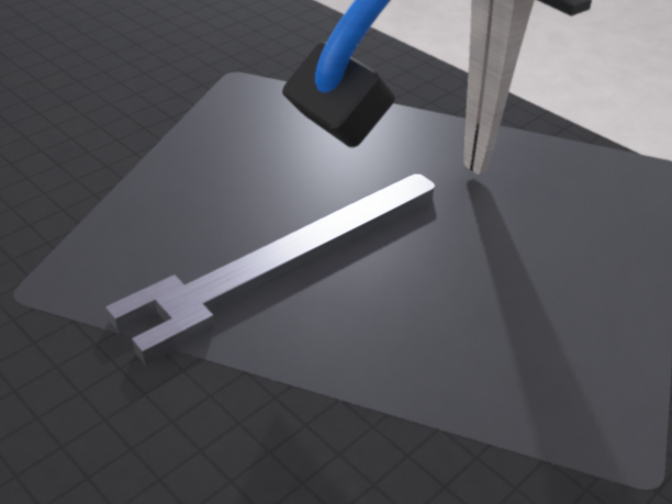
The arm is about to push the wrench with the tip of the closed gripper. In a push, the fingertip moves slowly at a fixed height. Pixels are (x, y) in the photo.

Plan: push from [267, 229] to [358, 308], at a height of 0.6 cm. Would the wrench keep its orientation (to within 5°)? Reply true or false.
false
